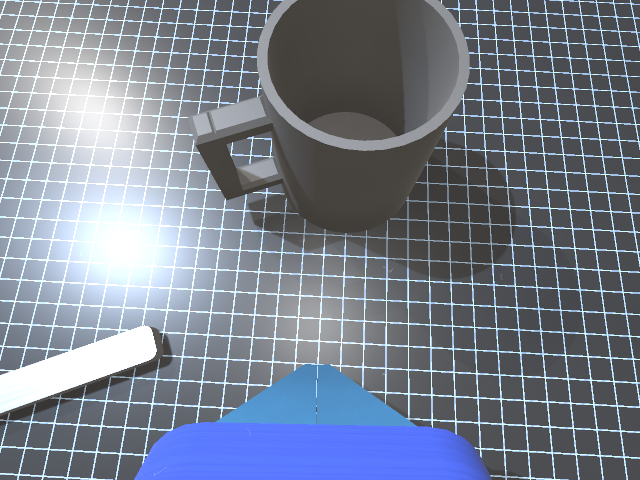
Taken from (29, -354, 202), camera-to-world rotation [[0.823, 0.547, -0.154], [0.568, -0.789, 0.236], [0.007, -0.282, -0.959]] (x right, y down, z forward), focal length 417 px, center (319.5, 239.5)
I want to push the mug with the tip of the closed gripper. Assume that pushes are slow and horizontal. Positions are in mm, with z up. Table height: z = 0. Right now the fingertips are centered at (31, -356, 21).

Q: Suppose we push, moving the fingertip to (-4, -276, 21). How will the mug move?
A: It slides, and turns counterclockwise by about 5° (seen from above).

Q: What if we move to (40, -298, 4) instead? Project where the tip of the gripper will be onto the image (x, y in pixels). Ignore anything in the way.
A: (401, 276)

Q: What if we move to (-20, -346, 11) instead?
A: (238, 284)
